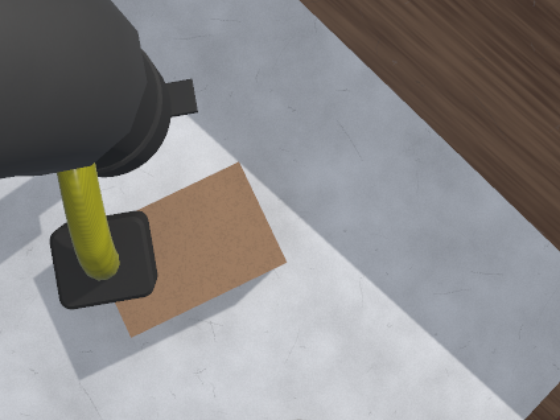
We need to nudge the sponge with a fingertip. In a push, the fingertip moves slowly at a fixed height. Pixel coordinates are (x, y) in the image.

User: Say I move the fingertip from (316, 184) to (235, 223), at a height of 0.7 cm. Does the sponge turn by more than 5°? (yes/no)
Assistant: no
